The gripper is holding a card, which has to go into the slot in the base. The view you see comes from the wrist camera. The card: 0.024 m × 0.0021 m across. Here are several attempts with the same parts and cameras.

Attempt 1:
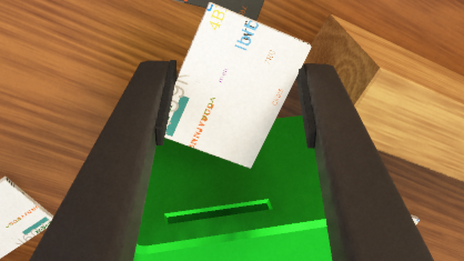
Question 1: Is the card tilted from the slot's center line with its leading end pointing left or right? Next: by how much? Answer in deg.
left, 24°
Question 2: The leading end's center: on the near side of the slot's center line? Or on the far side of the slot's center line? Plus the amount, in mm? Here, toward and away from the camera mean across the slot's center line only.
far side, 4 mm

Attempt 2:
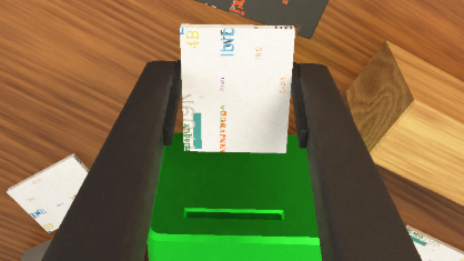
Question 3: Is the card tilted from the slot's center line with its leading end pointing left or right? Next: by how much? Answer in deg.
0°
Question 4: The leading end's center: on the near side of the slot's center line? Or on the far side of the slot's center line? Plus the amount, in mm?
0 mm

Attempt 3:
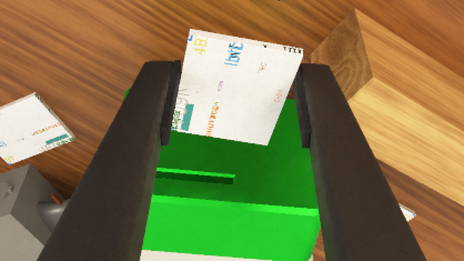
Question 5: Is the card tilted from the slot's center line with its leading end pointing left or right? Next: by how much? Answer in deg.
left, 6°
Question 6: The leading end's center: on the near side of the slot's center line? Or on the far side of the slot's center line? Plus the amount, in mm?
0 mm

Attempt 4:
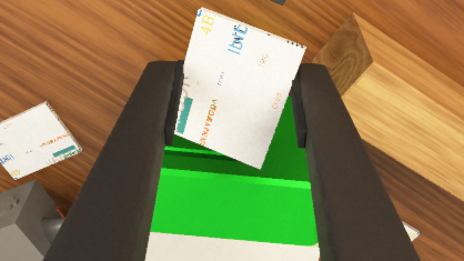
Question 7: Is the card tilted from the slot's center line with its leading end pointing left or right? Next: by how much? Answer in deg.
left, 9°
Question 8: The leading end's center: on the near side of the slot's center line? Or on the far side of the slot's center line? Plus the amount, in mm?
near side, 15 mm

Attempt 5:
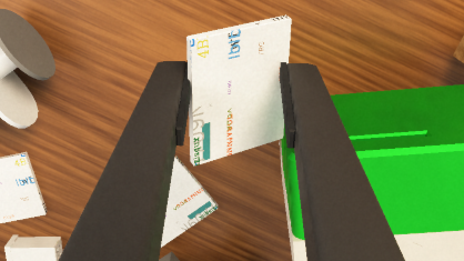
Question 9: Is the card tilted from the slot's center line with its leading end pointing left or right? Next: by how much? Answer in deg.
left, 7°
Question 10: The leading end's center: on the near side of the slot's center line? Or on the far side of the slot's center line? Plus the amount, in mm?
near side, 6 mm

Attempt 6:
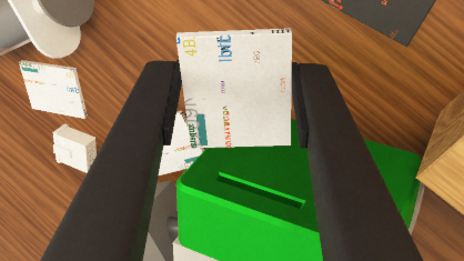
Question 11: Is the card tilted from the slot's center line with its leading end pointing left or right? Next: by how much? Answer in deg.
right, 3°
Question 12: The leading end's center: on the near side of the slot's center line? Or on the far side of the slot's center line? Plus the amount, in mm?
near side, 5 mm

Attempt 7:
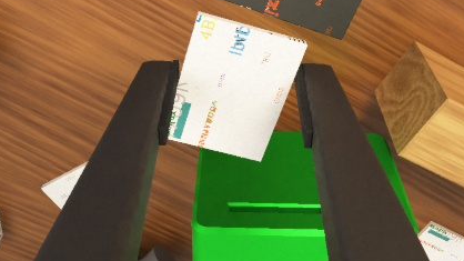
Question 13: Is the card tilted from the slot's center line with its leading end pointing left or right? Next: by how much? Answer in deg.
left, 16°
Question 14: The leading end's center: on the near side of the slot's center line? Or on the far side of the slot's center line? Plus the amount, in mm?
near side, 6 mm

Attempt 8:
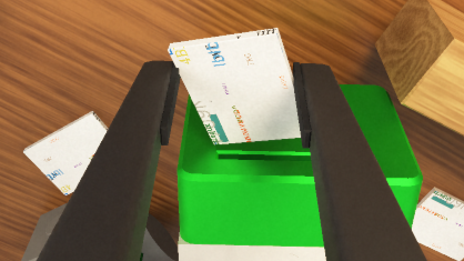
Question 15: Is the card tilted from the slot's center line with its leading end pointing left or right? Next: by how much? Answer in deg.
right, 17°
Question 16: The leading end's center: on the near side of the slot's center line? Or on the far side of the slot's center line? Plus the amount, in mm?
far side, 1 mm
